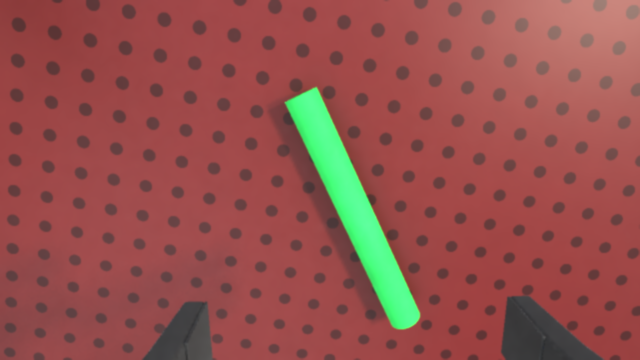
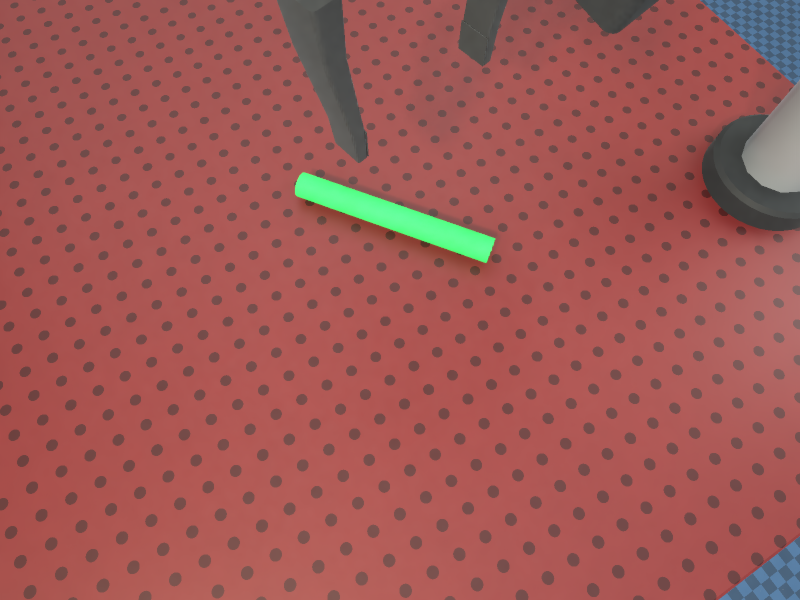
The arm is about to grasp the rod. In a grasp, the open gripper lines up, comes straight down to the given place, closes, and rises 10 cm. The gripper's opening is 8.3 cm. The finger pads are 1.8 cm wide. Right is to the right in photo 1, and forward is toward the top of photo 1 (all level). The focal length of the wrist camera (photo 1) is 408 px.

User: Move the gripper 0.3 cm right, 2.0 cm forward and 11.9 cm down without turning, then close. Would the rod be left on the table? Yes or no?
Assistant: No

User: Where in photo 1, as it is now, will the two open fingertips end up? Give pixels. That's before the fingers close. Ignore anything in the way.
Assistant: [266, 167] and [417, 164]

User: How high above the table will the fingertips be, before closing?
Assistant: 0.4 cm
